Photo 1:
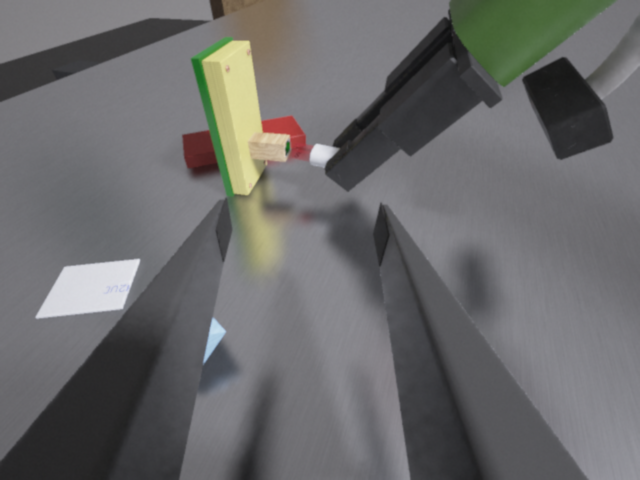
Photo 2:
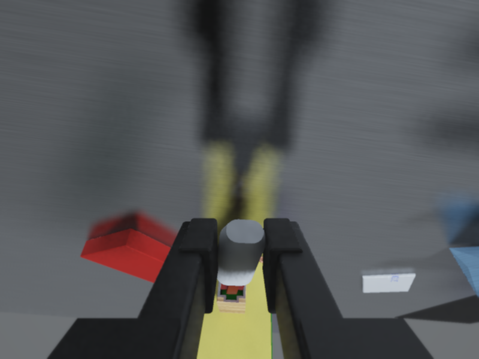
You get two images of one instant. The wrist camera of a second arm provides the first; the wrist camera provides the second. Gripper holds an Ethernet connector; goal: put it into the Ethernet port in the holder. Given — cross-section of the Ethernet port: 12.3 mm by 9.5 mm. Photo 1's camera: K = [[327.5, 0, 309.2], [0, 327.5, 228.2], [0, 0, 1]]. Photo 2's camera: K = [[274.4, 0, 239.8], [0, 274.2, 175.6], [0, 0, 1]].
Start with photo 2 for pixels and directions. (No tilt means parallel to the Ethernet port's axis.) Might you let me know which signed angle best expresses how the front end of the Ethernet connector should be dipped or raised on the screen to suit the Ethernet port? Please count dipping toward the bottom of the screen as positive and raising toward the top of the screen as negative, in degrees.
-3.1°
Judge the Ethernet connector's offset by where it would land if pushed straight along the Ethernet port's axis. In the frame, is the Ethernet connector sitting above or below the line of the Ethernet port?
Above
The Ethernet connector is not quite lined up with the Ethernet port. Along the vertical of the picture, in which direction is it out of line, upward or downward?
Upward
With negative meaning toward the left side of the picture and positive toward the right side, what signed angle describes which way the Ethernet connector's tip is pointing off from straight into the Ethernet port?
-6.1°
